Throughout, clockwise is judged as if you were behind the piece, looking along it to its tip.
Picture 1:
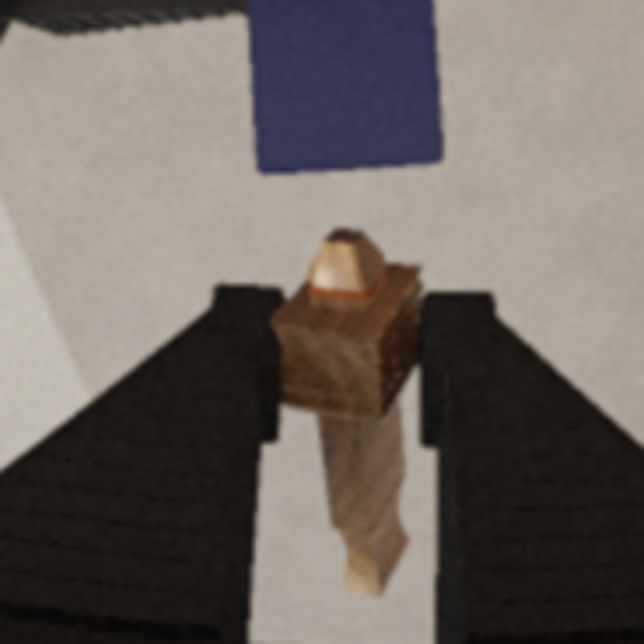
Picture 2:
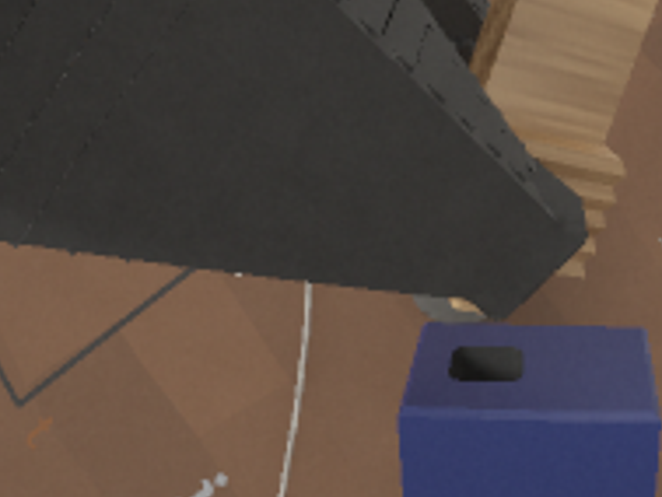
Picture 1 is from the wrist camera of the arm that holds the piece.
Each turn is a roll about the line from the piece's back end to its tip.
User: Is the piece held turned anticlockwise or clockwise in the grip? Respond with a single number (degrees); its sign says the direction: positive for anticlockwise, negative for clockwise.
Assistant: 20.4

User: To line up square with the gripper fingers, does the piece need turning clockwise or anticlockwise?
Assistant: Clockwise
